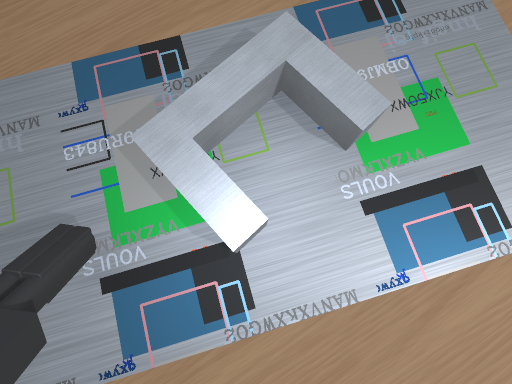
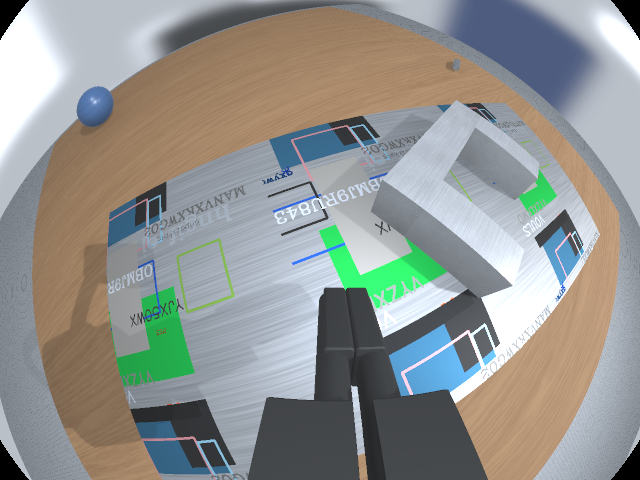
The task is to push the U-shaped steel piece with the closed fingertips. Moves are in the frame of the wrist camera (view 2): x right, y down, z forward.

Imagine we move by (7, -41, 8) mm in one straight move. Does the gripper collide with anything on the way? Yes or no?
No
